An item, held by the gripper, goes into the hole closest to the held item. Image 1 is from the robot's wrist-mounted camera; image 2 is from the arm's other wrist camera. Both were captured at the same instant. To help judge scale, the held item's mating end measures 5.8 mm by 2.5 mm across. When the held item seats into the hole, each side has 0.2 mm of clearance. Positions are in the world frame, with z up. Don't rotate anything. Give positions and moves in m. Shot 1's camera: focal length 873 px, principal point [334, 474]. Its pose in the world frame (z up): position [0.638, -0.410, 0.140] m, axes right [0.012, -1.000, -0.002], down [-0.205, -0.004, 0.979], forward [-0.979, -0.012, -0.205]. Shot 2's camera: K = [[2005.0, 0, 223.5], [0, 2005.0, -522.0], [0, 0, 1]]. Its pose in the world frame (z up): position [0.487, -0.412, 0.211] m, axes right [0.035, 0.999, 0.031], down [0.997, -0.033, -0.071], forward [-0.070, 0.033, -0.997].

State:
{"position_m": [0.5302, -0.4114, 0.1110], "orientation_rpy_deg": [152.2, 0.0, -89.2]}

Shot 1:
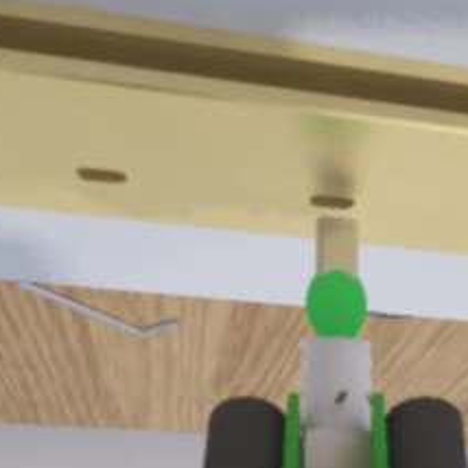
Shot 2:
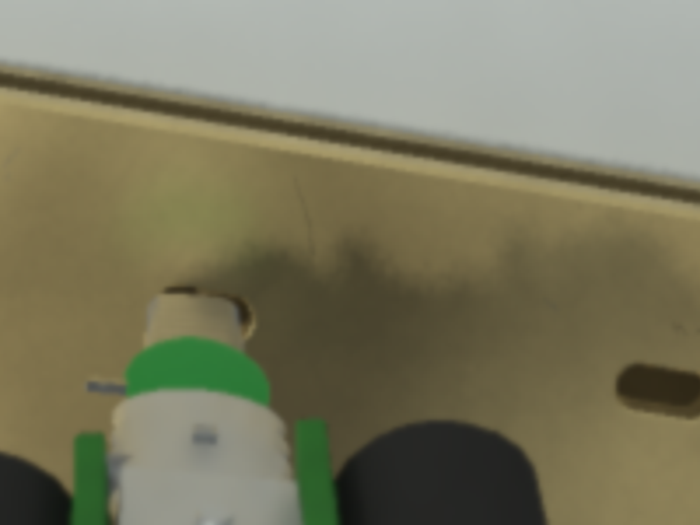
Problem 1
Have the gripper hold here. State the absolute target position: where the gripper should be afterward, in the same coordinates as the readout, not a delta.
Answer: [0.5302, -0.4114, 0.1110]
